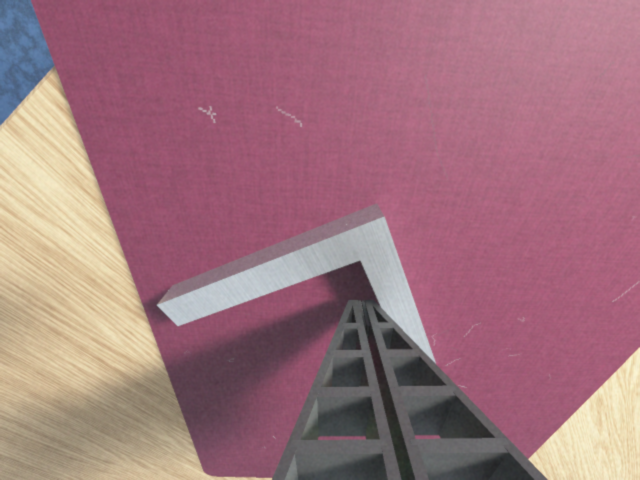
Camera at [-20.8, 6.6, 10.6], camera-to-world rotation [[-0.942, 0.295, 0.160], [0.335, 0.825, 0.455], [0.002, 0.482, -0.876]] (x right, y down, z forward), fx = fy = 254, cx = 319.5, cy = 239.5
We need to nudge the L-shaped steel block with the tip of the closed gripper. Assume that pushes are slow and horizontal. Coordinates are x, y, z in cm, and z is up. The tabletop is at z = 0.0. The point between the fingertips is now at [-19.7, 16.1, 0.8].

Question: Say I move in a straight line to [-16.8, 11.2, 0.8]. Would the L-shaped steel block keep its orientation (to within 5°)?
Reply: Yes
